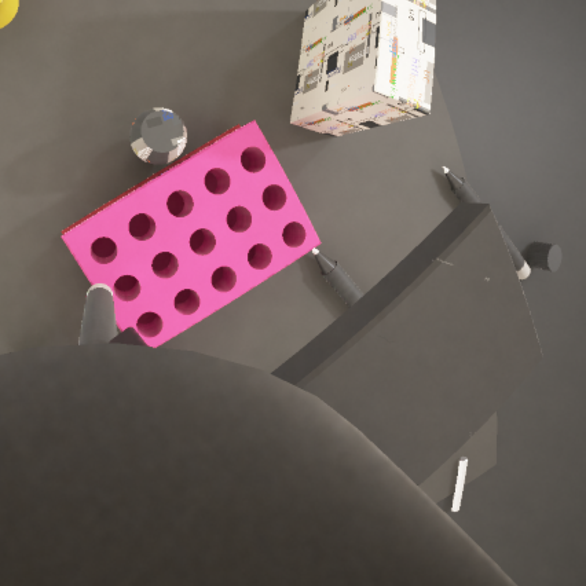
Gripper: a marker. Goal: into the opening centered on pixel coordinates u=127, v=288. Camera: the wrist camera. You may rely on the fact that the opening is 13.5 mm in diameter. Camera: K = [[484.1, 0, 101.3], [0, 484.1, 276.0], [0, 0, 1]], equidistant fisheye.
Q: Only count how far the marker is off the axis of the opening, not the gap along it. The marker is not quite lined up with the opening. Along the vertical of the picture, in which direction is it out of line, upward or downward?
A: Downward
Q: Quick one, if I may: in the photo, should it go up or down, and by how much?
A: Up, 2.3 mm
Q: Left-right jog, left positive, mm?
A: -13.5 mm
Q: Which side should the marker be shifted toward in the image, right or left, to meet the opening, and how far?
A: Right, 13.5 mm
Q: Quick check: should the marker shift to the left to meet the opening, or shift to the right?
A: It should shift to the right.
